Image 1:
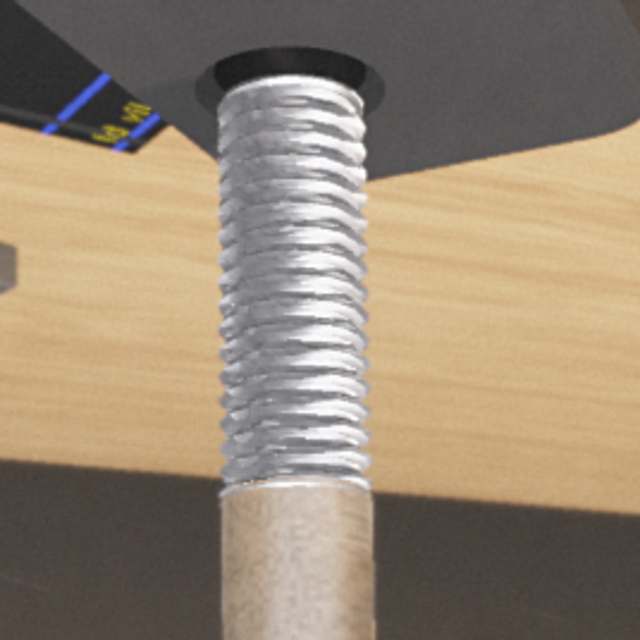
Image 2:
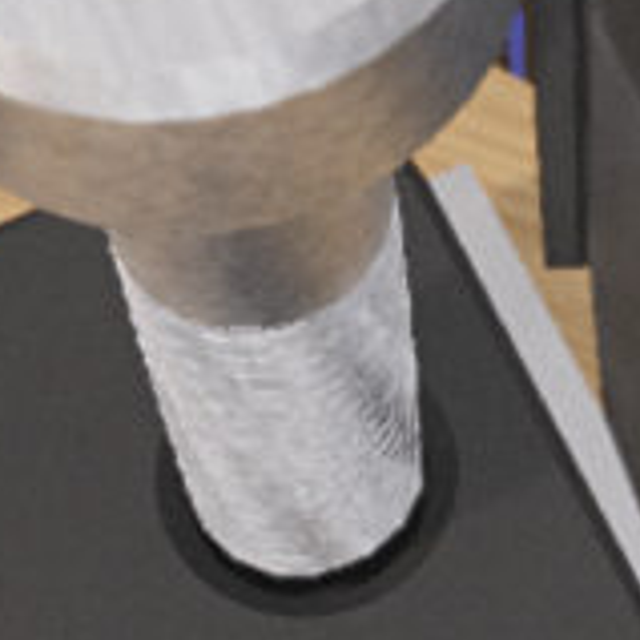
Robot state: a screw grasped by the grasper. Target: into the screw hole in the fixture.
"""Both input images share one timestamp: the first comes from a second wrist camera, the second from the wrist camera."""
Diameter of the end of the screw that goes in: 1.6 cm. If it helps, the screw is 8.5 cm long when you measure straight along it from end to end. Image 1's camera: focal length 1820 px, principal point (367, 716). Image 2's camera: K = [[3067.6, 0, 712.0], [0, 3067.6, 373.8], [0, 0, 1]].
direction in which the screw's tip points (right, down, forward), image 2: [-0.05, 0.36, 0.93]
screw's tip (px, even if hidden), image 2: (305, 465)
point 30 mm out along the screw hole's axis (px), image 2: (271, 299)
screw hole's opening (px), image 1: (290, 92)
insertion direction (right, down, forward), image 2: [-0.05, 0.37, 0.93]
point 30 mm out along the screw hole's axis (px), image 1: (294, 366)
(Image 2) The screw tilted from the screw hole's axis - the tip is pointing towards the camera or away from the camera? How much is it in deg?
0 degrees
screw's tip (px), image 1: (290, 103)
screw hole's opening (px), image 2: (307, 473)
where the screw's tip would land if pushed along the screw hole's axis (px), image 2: (307, 472)
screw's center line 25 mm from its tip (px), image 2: (276, 323)
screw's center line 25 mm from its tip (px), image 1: (294, 332)
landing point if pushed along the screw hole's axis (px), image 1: (290, 92)
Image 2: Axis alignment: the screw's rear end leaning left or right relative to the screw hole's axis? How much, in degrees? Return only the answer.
0 degrees
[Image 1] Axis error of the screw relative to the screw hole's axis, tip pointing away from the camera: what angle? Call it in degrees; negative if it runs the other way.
0
